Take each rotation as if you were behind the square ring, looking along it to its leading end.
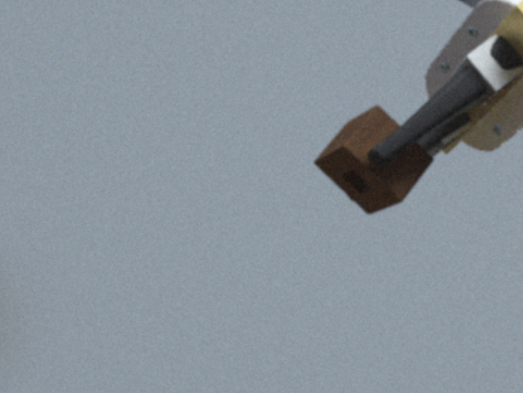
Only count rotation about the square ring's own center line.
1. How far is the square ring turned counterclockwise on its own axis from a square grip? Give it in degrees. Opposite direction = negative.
11
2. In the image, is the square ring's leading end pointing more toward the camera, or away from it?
Toward
